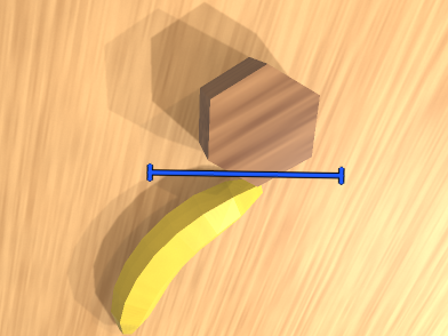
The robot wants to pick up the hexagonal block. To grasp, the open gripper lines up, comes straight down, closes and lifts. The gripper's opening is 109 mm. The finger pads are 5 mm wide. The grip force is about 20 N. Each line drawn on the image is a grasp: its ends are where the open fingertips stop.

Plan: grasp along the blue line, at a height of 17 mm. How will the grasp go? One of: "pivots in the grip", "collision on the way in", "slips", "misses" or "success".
slips
